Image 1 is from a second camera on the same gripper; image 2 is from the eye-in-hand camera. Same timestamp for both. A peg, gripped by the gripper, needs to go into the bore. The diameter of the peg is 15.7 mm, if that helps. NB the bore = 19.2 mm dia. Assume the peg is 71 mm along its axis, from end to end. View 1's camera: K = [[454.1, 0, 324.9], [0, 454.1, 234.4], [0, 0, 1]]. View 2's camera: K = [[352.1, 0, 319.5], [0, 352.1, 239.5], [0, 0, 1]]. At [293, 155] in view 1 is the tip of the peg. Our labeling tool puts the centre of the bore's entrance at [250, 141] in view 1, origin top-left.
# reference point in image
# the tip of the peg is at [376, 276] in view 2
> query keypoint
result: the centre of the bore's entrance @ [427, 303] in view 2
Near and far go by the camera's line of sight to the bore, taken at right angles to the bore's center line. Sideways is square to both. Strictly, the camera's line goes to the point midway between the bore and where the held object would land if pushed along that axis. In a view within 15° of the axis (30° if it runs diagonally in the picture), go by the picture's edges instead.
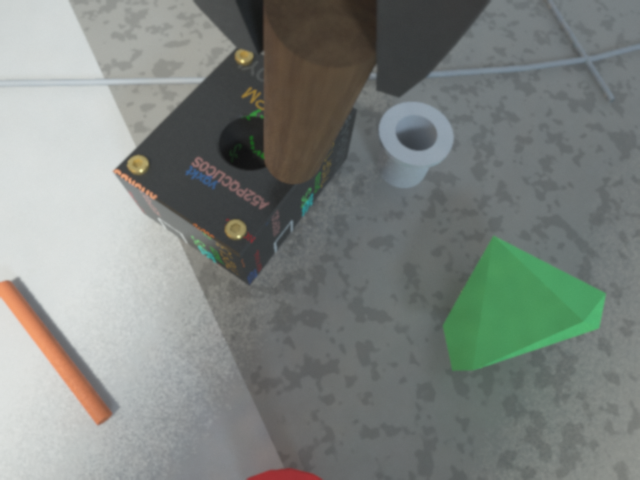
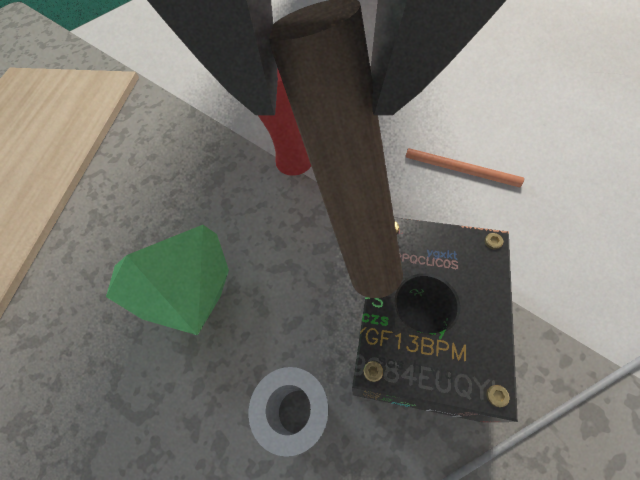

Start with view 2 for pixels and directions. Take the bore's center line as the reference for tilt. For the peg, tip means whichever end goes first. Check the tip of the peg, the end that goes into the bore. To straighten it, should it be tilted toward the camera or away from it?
Away from it

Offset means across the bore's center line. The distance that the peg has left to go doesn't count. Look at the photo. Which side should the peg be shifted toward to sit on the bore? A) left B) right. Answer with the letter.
B

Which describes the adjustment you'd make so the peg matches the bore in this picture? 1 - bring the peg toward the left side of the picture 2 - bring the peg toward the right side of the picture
2

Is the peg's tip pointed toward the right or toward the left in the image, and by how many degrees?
Toward the right, 15°

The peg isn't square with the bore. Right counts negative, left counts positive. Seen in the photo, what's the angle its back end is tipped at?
15°
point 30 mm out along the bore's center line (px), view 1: [239, 70]
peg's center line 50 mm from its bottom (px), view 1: [312, 78]
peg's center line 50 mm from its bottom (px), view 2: [340, 133]
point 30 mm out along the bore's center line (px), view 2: [449, 265]
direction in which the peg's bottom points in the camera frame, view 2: [0.26, 0.65, 0.71]
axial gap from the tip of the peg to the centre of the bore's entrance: 11.0 mm
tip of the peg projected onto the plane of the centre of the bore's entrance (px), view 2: [374, 288]
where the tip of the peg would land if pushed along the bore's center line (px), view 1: [293, 175]

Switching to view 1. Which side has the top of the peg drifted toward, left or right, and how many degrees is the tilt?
Right, 2°

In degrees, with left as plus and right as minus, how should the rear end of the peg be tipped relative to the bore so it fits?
+2°

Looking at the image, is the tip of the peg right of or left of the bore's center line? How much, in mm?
right, 11.7 mm

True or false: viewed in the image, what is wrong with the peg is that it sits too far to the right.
True
